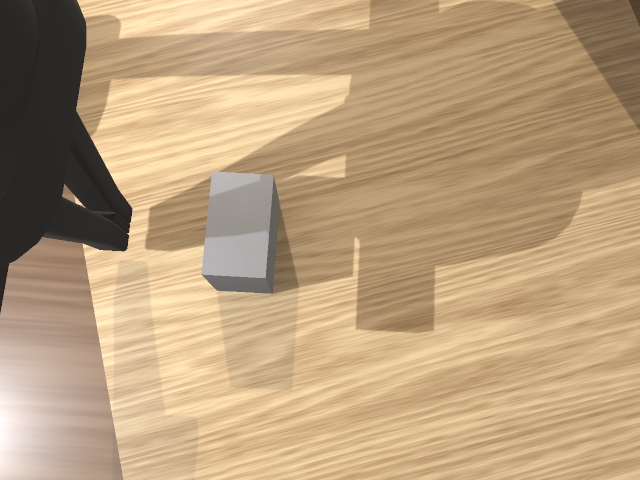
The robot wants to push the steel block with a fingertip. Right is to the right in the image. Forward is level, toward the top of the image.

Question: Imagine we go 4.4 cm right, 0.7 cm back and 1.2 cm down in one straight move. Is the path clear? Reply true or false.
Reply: false
